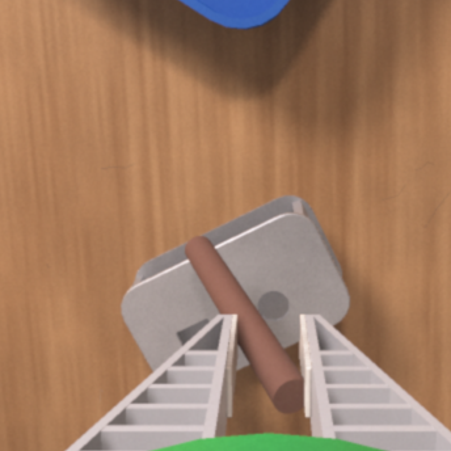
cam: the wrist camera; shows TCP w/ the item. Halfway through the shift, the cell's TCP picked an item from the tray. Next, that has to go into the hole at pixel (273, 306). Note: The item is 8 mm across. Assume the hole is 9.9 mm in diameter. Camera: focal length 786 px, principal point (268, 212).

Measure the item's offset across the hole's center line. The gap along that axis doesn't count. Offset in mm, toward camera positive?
20 mm
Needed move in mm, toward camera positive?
-20 mm
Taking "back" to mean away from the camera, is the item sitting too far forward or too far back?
too far forward
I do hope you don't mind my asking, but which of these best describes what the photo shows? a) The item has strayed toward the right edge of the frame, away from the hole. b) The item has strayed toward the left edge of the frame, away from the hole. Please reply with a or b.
b
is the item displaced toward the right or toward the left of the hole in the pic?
toward the left
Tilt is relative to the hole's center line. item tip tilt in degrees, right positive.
-20
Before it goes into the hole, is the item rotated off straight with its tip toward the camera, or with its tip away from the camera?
It's rotated with its tip toward the camera.
